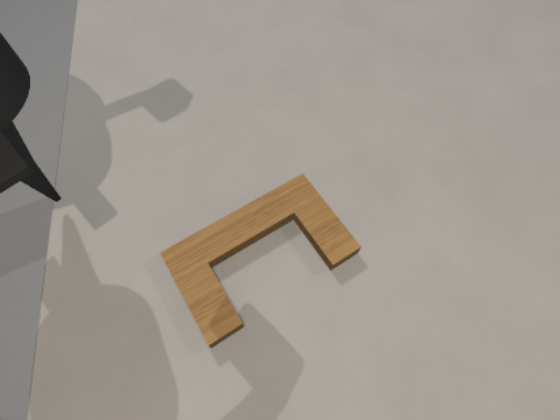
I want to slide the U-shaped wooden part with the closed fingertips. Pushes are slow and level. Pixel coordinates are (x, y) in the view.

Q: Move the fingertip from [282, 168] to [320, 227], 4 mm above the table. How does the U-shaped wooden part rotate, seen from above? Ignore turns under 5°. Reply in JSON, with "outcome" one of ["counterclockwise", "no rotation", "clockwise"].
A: {"outcome": "clockwise"}
